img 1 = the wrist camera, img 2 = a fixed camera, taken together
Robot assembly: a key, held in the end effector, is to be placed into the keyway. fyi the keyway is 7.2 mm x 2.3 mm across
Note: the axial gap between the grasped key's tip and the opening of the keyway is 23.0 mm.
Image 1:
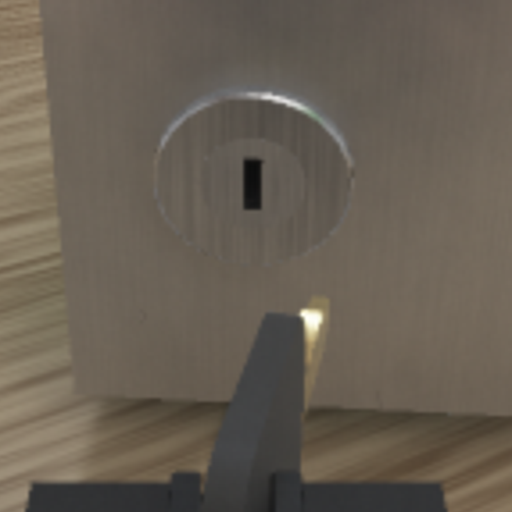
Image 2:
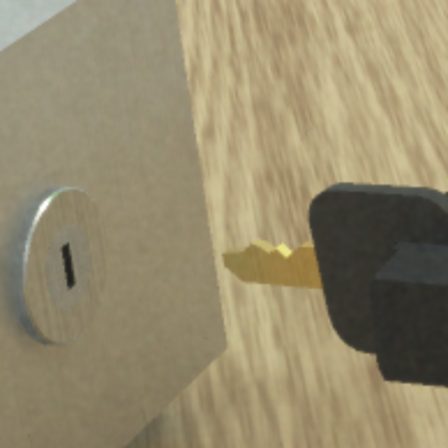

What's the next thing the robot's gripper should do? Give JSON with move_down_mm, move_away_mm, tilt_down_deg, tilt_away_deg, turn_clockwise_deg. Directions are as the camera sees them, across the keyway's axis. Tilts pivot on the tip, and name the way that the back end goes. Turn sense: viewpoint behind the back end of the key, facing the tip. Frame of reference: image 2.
{"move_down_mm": 3.4, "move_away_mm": -7.7, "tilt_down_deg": 0, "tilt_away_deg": 10, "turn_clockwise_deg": 0}
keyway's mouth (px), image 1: (252, 184)
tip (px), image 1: (320, 305)
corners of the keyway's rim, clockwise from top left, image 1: (243, 158), (262, 159), (261, 210), (242, 209)
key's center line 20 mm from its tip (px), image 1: (283, 424)
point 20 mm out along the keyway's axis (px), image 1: (241, 281)
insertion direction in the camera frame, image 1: [0.07, -0.50, 0.86]
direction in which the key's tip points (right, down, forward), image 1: [0.23, -0.42, 0.88]
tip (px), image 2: (226, 257)
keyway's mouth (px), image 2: (68, 266)
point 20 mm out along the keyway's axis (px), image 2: (182, 276)
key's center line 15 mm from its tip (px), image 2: (306, 264)
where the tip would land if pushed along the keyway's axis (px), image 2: (96, 246)
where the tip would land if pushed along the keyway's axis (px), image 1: (322, 190)

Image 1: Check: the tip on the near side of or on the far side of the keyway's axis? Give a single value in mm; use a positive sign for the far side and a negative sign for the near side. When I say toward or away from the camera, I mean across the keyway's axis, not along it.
0
